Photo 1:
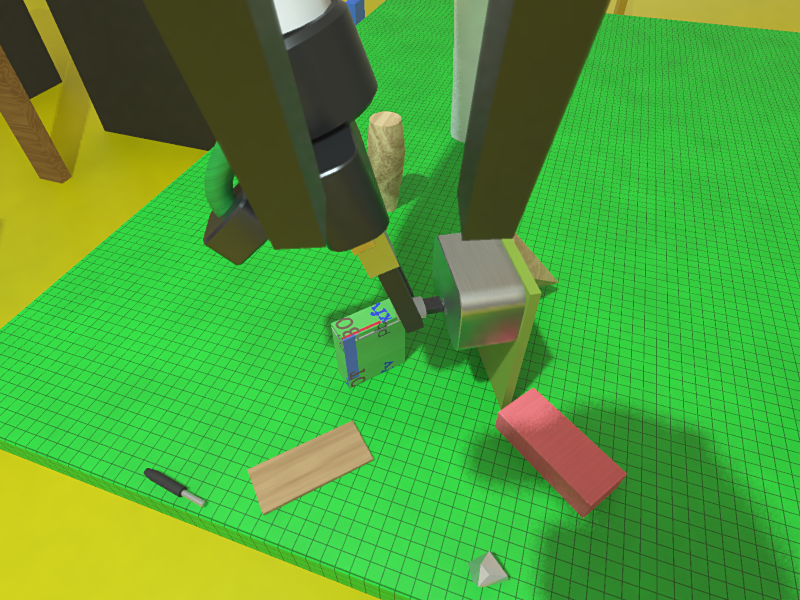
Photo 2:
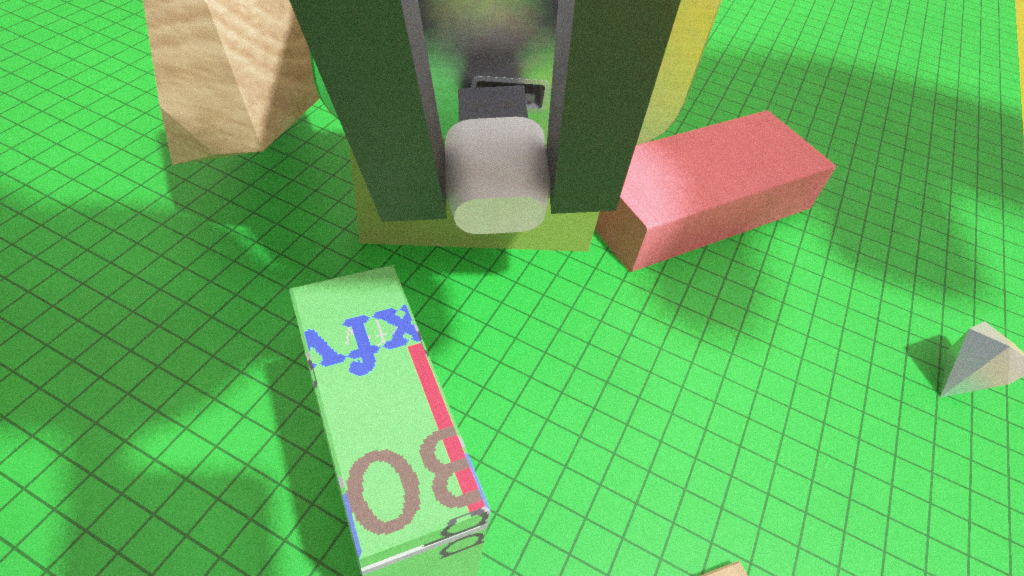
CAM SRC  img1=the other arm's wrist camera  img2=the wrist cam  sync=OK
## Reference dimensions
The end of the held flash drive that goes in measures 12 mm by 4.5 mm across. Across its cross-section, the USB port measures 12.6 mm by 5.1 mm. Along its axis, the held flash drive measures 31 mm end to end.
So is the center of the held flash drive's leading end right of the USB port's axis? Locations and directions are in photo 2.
No

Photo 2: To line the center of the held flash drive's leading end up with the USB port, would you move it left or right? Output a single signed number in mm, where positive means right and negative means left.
3.4

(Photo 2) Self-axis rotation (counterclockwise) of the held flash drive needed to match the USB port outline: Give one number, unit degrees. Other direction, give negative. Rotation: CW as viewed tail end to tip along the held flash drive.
-7

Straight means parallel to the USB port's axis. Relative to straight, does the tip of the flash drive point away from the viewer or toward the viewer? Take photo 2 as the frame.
toward

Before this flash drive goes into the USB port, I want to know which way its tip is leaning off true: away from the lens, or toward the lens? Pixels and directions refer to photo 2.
Toward the lens

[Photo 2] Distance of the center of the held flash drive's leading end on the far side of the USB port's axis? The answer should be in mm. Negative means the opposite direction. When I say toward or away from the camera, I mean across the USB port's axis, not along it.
-0.7

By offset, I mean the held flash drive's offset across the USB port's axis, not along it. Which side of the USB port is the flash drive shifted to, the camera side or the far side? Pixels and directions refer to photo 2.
The camera side, 0.7 mm.
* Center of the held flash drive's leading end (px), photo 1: x=441, y=303
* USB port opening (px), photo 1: x=444, y=307
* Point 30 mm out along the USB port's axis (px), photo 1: x=399, y=313
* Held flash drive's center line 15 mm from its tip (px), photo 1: x=419, y=307
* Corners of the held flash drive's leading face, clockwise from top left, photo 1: x=438, y=295, x=443, y=306, x=443, y=311, x=438, y=300
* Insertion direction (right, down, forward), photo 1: [0.98, -0.14, 0.12]
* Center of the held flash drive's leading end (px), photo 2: x=491, y=96
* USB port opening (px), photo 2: x=509, y=95
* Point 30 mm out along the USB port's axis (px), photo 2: x=518, y=205
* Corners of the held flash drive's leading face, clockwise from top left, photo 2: x=457, y=87, x=524, y=84, x=524, y=105, x=459, y=108
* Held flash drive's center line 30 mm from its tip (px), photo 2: x=499, y=213
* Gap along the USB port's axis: 1.3 mm
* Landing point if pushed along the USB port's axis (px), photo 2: x=491, y=92
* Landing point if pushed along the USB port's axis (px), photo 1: x=443, y=303

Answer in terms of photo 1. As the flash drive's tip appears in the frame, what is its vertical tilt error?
Tip tilted up
